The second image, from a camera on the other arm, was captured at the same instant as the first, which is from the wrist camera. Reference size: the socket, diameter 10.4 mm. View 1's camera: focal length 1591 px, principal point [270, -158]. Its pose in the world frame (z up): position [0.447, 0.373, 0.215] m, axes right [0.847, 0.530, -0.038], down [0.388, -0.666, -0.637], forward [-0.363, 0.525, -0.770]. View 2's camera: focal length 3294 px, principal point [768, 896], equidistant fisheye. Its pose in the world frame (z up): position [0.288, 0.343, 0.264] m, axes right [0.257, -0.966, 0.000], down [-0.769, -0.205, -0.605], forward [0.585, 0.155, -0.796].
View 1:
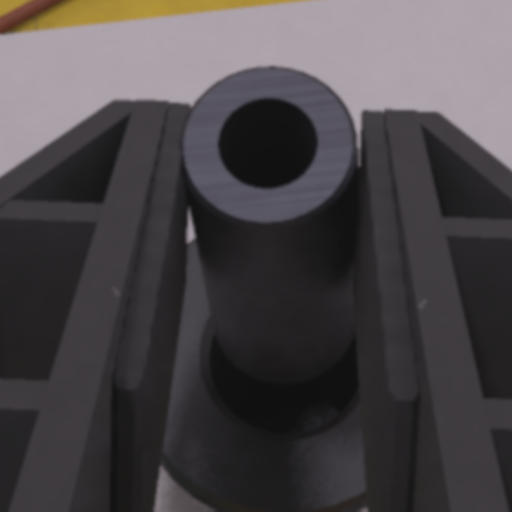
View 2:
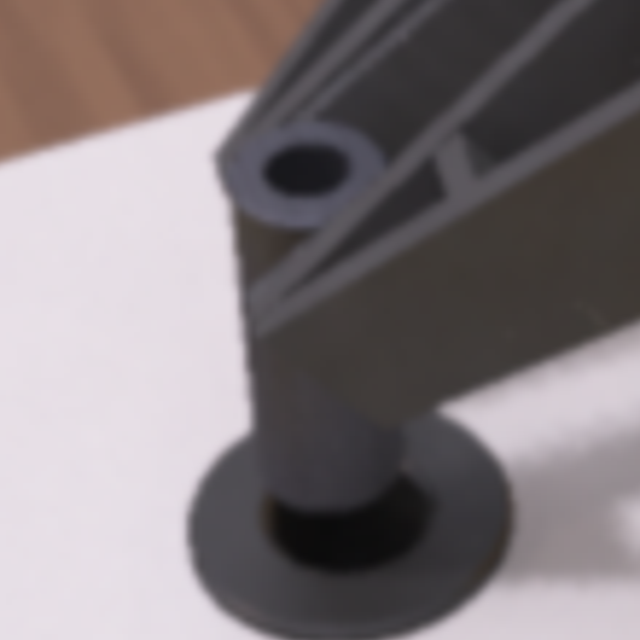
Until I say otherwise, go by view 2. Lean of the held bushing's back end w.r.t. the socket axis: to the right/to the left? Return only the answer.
right
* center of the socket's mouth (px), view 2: [348, 508]
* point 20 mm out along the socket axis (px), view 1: [276, 214]
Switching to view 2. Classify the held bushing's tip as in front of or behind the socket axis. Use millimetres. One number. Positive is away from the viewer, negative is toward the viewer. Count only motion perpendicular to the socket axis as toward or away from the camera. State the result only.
-0.1
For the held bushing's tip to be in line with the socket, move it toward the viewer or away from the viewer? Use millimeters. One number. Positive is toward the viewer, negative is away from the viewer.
-0.1
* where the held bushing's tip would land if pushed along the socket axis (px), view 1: [287, 341]
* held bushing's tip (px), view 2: [329, 457]
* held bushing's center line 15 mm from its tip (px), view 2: [315, 280]
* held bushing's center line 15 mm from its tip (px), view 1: [274, 212]
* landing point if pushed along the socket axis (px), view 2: [336, 511]
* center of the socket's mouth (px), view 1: [286, 352]
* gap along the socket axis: 4.9 mm
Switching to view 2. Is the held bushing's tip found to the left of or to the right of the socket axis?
left
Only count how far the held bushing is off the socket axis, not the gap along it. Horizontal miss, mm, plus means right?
-0.8 mm
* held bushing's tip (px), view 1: [284, 310]
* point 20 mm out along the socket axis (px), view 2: [317, 278]
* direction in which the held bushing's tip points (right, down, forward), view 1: [0.04, 0.61, 0.79]
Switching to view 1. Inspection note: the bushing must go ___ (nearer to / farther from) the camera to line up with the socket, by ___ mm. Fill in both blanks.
Nearer to, 0.7 mm
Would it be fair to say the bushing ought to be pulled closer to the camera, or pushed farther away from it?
pulled
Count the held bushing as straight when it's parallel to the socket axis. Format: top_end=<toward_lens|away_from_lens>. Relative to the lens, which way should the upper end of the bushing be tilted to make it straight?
top_end=away_from_lens
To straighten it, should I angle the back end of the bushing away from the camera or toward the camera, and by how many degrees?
Away from the camera, 2 degrees
